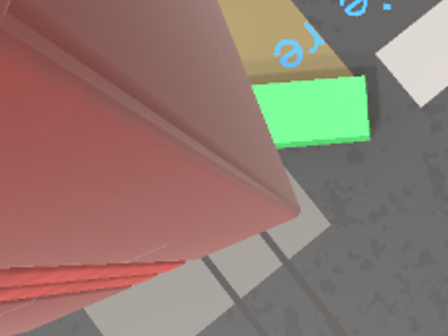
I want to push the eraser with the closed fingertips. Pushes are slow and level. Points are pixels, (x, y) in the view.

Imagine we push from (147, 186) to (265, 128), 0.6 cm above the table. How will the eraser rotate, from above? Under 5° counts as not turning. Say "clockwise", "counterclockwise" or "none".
none
